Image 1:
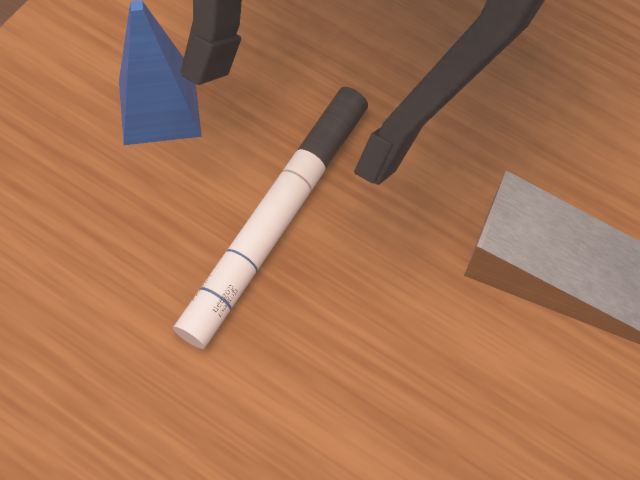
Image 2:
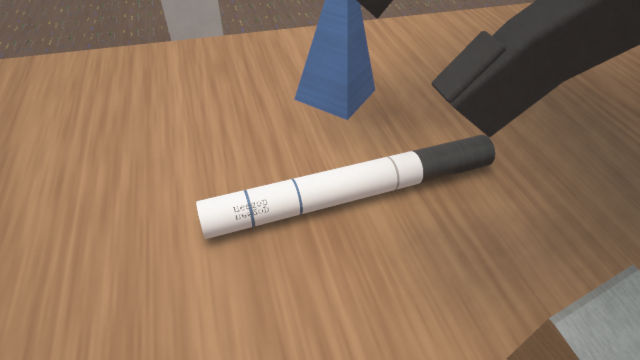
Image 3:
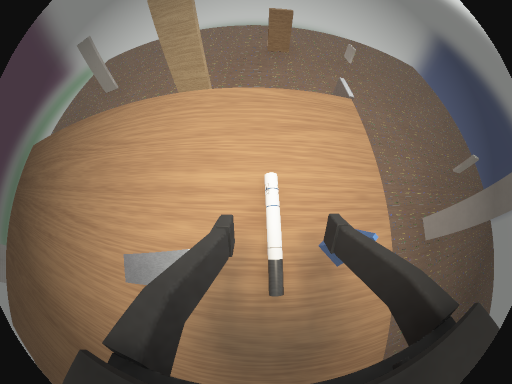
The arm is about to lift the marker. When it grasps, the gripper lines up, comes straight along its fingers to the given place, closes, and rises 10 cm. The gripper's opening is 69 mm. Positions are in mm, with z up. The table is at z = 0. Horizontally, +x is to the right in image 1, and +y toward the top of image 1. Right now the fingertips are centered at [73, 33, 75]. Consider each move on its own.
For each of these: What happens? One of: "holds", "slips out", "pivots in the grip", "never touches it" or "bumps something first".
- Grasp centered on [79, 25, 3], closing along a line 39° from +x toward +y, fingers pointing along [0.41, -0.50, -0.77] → bumps something first
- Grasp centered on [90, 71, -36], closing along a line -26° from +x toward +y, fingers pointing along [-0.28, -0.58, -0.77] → bumps something first
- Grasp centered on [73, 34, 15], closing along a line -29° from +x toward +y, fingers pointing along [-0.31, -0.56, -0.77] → holds
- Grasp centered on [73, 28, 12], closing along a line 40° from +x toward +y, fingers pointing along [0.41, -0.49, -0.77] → bumps something first
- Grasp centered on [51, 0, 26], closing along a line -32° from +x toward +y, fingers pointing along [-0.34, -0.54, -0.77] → never touches it
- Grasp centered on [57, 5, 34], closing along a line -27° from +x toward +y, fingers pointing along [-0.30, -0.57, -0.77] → never touches it
